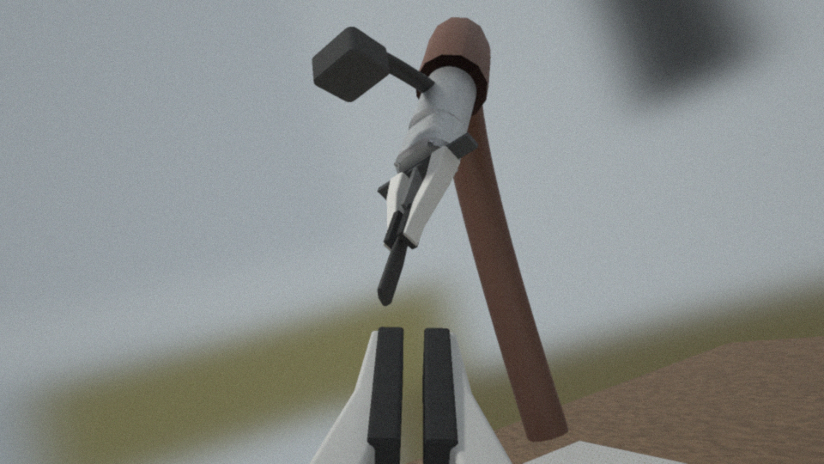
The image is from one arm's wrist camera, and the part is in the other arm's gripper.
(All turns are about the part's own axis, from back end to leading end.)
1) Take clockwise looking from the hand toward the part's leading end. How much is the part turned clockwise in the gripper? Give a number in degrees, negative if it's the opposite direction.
-22

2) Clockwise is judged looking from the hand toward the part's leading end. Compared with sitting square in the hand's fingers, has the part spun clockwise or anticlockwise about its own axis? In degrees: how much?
22° anticlockwise

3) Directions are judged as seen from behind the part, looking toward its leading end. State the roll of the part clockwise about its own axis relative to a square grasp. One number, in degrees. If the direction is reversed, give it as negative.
-22

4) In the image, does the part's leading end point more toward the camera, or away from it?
toward

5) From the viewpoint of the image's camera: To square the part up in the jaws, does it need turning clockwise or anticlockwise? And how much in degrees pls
22° anticlockwise
